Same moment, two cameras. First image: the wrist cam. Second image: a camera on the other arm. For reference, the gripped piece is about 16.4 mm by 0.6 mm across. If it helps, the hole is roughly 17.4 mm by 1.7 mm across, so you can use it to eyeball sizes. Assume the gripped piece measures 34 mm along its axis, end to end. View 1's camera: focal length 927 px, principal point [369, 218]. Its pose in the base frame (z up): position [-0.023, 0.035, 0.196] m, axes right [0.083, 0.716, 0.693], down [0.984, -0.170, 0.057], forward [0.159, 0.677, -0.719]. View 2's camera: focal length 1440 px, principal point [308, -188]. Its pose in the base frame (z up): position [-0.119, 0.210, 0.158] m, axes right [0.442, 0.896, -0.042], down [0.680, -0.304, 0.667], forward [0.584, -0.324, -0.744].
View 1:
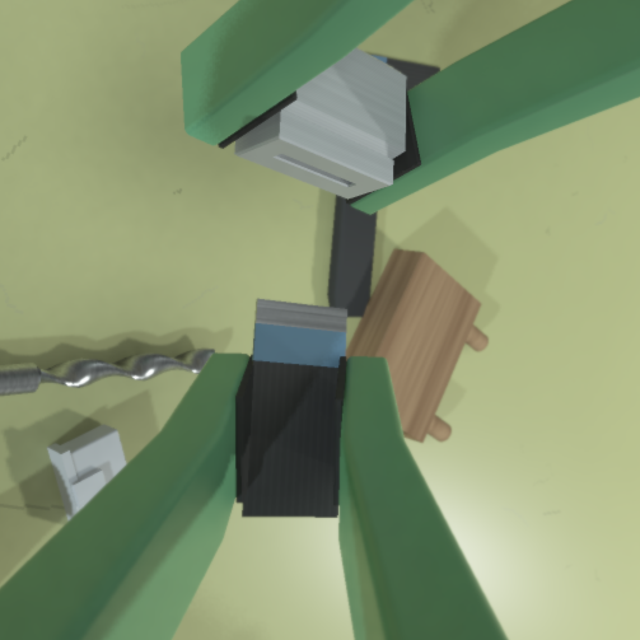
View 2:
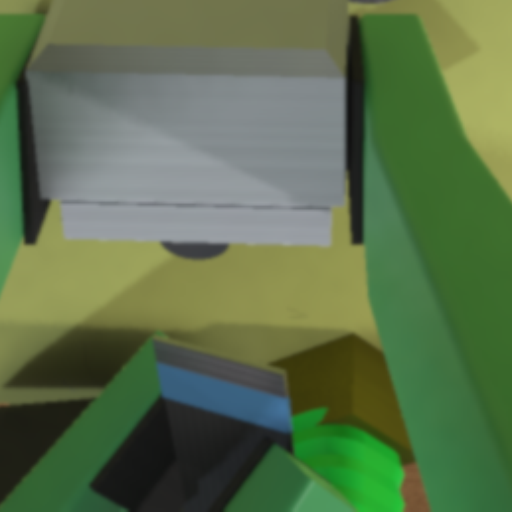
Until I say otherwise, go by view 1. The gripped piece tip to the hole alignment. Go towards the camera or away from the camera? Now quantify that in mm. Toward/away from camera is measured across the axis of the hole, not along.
1.9 mm towards
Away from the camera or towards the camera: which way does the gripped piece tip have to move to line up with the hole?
towards
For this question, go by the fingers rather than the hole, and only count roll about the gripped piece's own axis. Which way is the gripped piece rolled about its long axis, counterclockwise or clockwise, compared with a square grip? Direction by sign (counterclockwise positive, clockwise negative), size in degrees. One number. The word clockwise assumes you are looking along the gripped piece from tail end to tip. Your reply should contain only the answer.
-28
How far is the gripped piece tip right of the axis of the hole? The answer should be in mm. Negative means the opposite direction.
-1.2
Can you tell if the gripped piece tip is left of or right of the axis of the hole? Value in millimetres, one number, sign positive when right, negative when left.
-1.2
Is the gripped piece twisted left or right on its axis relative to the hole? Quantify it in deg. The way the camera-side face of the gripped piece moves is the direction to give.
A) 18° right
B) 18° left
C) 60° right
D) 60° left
B
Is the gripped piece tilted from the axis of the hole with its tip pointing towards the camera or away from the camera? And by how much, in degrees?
5° towards
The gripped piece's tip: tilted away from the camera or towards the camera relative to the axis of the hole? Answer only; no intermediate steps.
towards
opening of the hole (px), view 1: [316, 171]
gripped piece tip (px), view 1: [302, 304]
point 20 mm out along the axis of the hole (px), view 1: [311, 282]
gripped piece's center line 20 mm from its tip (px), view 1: [296, 426]
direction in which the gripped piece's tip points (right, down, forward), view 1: [0.04, -0.97, 0.25]
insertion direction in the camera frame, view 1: [0.02, -0.94, 0.34]
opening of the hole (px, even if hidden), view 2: [203, 206]
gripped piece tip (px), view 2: [217, 354]
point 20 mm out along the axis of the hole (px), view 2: [211, 347]
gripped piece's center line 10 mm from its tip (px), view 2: [226, 412]
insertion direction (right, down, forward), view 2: [-0.01, -0.90, -0.43]
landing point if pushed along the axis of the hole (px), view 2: [209, 192]
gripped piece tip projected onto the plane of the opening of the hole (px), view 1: [309, 175]
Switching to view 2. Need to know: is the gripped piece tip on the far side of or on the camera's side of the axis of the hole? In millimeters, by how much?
2.1 mm to the far side
